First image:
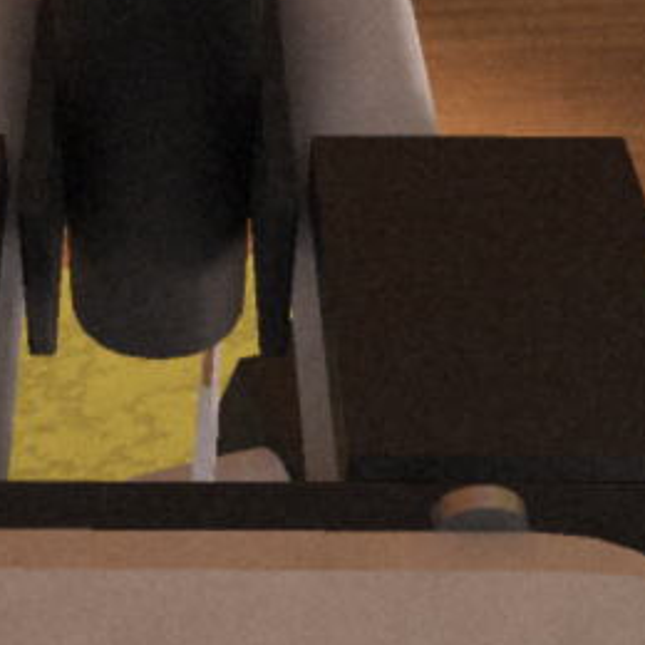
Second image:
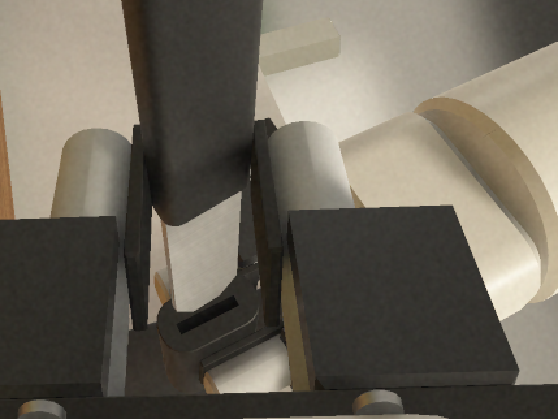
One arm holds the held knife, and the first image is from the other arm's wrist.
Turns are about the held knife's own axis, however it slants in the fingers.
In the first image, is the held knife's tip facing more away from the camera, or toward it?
Toward
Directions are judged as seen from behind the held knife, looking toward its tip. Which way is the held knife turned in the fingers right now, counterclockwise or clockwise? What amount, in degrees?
Counterclockwise, 30.7 deg
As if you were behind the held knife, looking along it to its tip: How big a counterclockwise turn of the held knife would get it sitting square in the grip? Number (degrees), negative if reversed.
-30.7
